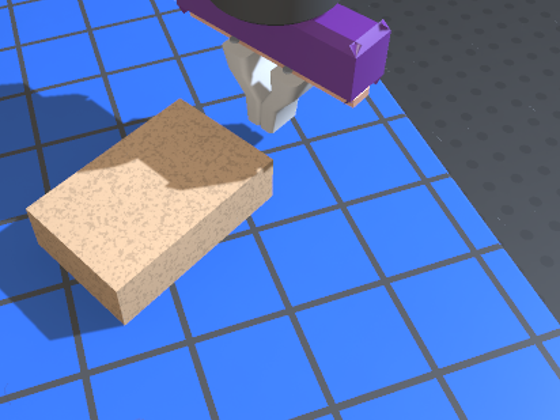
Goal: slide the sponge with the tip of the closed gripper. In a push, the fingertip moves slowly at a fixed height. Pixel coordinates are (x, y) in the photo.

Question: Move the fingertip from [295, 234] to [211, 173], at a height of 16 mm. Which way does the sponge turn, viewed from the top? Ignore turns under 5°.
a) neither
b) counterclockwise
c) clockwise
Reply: b
